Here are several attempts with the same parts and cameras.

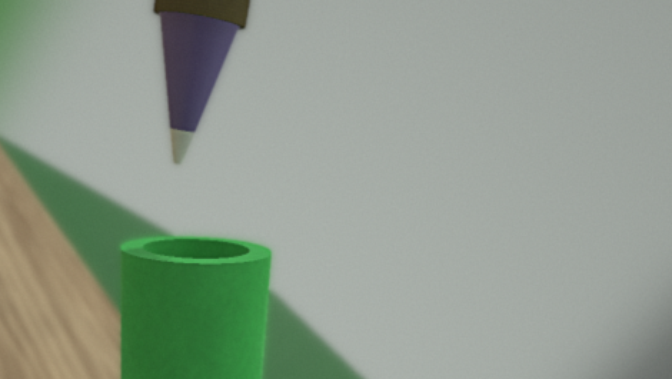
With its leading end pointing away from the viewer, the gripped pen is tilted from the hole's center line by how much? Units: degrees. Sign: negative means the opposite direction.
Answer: 0

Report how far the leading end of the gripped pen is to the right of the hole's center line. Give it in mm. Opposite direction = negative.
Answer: -2.0

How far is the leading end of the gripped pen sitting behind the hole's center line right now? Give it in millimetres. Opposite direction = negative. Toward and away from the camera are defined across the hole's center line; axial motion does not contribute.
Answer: 3.7

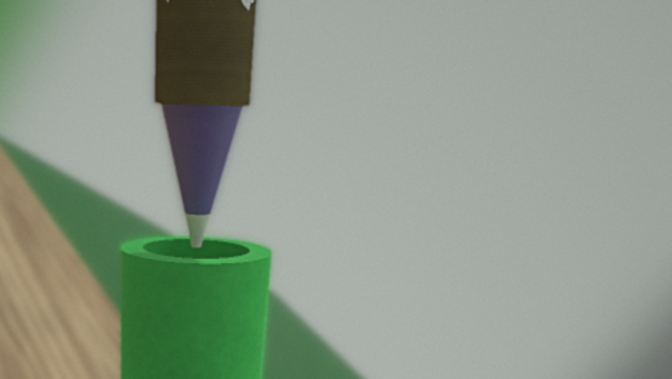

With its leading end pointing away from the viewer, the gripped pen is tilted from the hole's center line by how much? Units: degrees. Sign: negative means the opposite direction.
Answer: 0

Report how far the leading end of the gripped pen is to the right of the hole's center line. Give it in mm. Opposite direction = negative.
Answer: 0.0

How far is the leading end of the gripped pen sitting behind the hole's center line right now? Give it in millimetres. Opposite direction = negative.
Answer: 0.0

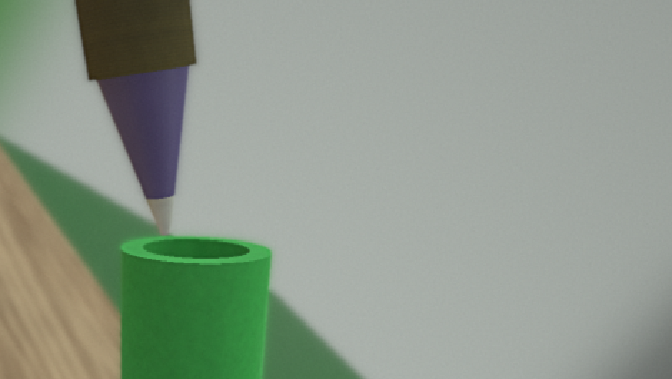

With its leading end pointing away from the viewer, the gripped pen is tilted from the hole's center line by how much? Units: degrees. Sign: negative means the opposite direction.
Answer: 3

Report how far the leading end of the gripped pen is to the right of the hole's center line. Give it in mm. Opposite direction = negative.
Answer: -2.7

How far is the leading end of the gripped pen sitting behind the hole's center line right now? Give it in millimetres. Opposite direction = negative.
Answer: -7.5

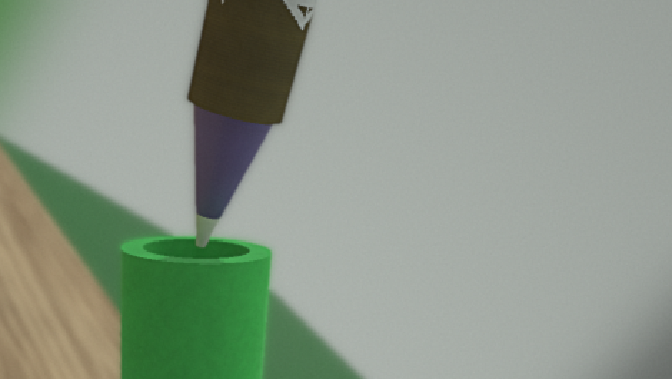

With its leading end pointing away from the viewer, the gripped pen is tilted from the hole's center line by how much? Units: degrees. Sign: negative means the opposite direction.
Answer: 9

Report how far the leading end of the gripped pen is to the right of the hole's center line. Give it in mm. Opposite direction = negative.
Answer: 0.4

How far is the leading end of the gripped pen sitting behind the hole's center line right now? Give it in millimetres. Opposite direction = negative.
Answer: -0.1

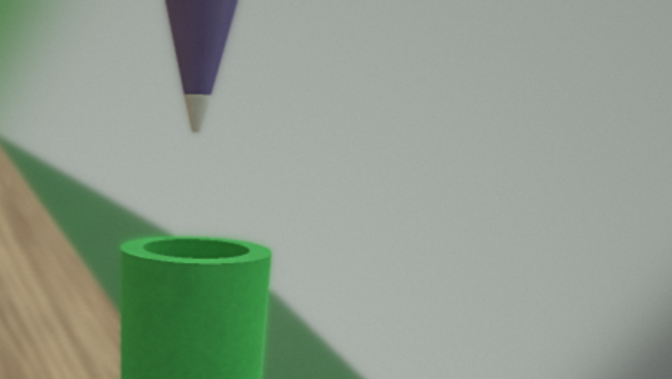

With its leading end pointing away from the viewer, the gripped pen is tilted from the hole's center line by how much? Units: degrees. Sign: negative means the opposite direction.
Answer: 0

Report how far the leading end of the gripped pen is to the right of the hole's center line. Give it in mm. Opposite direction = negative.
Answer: -0.4

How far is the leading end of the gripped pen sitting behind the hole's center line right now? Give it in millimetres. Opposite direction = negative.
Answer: -0.4

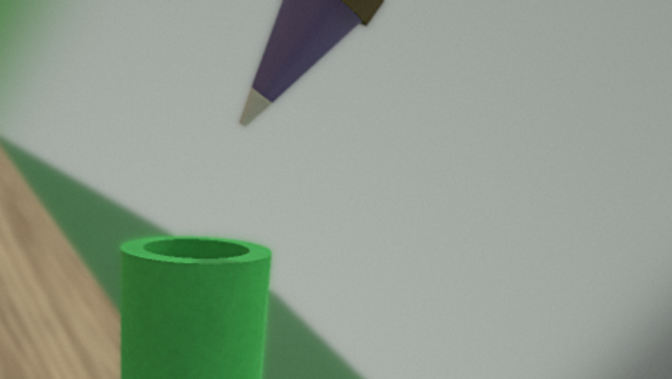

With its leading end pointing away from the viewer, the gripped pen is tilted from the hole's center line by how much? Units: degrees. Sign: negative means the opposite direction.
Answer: 5

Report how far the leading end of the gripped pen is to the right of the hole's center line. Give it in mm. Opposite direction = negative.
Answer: 3.6

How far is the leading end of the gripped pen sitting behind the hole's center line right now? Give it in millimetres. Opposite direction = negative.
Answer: 2.6

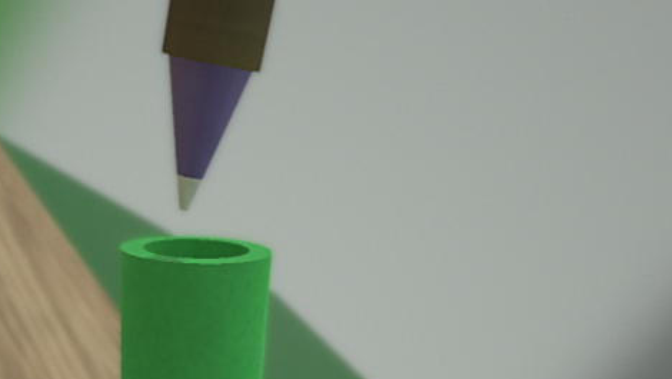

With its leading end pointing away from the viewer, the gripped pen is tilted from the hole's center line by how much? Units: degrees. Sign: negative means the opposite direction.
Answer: 4

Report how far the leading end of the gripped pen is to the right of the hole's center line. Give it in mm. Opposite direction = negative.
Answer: -1.3

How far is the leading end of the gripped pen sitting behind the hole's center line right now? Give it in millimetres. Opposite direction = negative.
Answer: -1.1

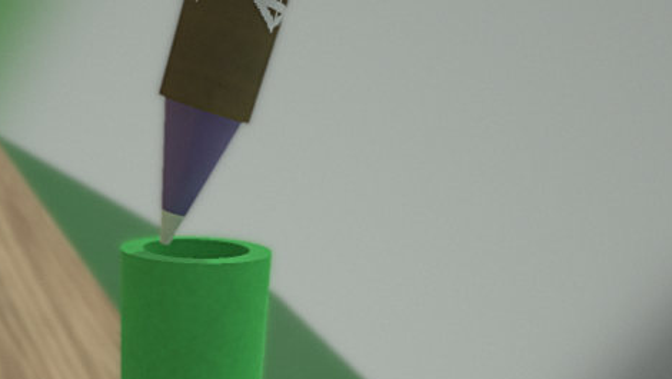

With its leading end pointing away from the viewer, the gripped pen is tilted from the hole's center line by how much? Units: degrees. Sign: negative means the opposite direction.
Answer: 2

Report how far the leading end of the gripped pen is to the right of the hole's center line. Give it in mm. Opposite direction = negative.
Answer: -3.0

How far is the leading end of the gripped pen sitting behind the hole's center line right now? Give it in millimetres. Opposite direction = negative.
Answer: 0.5
